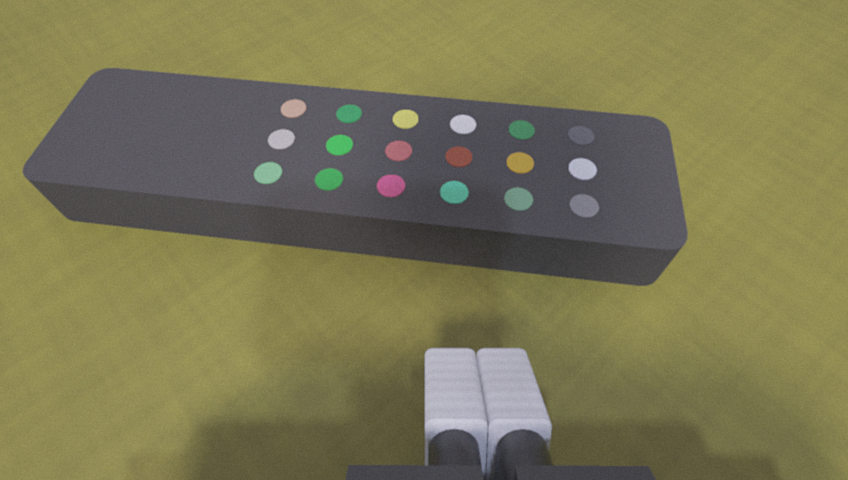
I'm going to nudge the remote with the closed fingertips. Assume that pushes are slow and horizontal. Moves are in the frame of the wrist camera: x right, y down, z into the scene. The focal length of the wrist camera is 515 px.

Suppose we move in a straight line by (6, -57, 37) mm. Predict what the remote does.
It slides, and turns counterclockwise by about 20° (seen from above).
